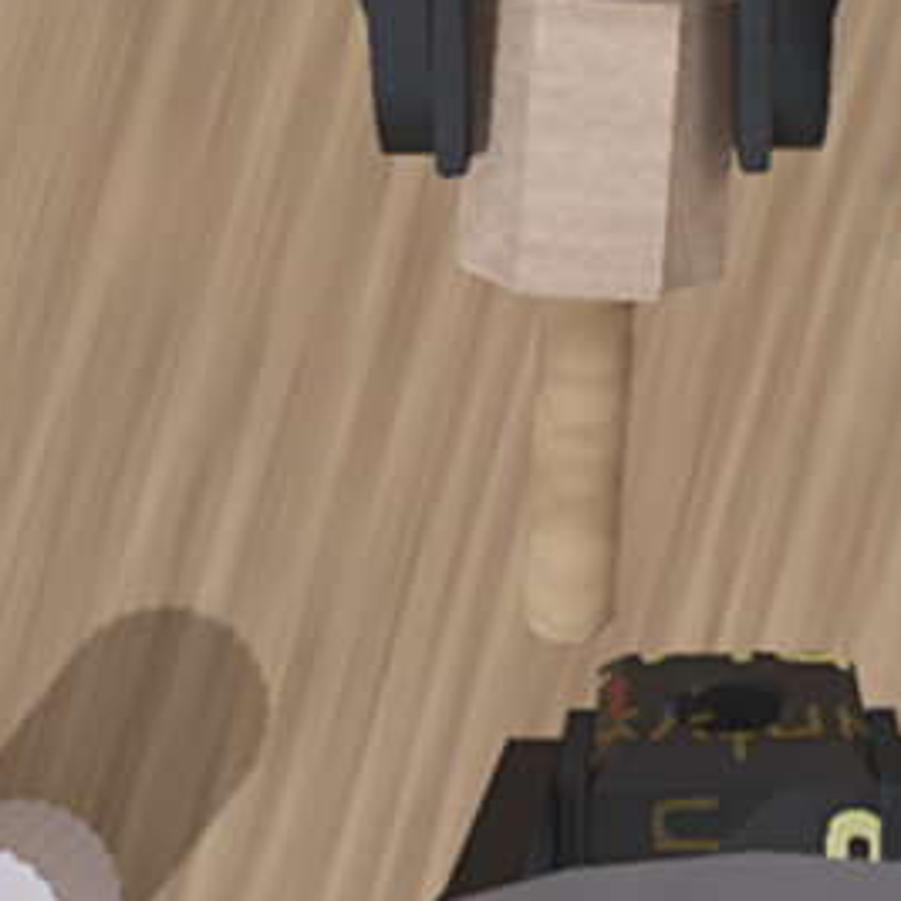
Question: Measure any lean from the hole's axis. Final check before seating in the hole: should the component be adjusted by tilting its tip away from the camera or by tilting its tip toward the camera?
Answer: It should be adjusted by tilting its tip 2.9° away from the camera.
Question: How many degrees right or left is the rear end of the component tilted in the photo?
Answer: 4.2° right.
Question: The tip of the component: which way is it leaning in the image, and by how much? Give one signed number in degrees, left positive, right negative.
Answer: 4.2°
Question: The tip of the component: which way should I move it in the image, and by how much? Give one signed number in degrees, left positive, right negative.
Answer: -4.2°
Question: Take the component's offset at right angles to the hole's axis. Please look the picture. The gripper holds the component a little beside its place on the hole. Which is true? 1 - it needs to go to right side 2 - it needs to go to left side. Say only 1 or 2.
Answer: 1
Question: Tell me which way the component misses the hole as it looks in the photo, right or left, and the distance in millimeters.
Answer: Left, 12 millimeters
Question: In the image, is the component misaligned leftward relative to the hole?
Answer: Yes
